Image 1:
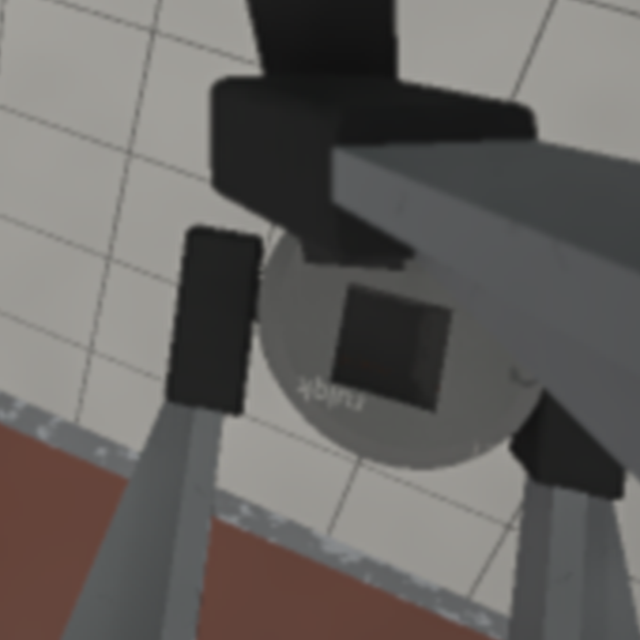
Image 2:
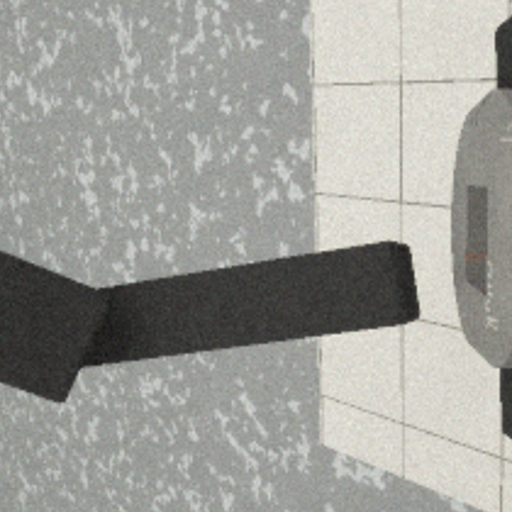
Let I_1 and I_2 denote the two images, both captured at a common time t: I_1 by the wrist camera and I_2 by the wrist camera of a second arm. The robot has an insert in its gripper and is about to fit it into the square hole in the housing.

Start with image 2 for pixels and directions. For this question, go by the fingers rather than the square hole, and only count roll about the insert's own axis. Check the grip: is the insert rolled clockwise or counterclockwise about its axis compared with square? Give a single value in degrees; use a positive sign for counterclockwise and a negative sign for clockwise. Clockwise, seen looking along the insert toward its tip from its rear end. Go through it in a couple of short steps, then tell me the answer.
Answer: Across its tip, its midline runs from (403, 246) to (414, 316)
Square in the fingers, that would run from (403, 246) to (414, 316)
So it's rolled about 0°
=> 0

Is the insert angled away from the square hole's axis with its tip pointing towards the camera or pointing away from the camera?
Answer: Towards

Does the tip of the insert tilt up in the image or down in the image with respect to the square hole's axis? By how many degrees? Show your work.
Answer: Tip at (409, 281)
30 mm back along its center line: (201, 312)
If it were straight, that would be at (177, 281)
The difference has a component of 33.9 px down in the image
At about 7.44 px/mm, that's 33.9 / 7.44 = 4.6 mm
Its rear end leans asin(4.6 / 30) = 9° that way, so its tip points up in the image
=> Up, 9°

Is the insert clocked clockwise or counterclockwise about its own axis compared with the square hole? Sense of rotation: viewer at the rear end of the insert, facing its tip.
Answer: Counterclockwise

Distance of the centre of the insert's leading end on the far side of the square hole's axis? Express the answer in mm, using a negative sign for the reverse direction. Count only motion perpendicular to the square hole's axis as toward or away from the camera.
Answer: 12.5
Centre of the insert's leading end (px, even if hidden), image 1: (354, 225)
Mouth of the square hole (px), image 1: (391, 345)
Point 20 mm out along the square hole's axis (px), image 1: (417, 350)
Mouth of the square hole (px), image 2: (476, 237)
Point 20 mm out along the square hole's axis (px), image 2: (300, 237)
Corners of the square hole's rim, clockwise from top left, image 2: (467, 185), (488, 187), (486, 296), (465, 280)
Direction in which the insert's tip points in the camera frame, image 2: [0.95, -0.17, -0.27]
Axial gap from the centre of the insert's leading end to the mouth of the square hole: 6.3 mm
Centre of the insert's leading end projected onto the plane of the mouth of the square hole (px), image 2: (457, 281)
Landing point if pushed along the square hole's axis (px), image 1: (349, 229)
